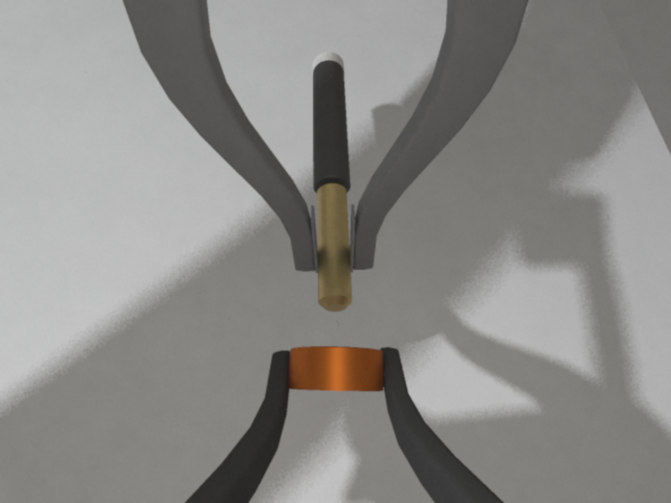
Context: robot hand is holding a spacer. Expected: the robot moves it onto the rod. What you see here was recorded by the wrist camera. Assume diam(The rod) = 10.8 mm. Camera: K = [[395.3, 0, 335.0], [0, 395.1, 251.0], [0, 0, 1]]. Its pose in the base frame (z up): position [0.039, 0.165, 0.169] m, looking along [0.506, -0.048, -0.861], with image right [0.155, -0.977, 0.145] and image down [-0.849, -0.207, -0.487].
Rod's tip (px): (335, 308)
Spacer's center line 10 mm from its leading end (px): (335, 386)
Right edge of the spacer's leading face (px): (382, 351)
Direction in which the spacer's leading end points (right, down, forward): [0.02, -0.95, 0.31]
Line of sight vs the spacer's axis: 86°
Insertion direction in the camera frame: [-0.03, -0.88, 0.47]
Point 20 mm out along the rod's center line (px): (337, 374)
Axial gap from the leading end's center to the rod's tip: 13.6 mm
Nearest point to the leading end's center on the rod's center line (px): (336, 351)
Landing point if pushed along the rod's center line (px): (335, 305)
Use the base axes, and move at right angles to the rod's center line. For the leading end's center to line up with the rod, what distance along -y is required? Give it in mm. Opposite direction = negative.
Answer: +0.3
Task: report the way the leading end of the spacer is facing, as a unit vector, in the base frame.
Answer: [0.97, 0.16, 0.20]
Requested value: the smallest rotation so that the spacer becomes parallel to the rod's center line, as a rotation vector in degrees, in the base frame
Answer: [-2, 10, 1]
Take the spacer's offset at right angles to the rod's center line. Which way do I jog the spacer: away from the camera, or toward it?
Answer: away
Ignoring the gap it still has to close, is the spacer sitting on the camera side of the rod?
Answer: Yes
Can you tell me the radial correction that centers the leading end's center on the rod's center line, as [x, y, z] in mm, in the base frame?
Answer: [0.1, -0.3, -1.8]
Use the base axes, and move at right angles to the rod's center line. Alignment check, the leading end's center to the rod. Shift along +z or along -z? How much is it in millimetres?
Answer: -z, 1.8 mm
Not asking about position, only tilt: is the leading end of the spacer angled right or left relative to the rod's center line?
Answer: Right
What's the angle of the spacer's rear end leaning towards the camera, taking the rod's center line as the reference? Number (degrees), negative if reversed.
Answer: -10
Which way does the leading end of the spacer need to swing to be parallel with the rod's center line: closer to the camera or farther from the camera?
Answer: Farther
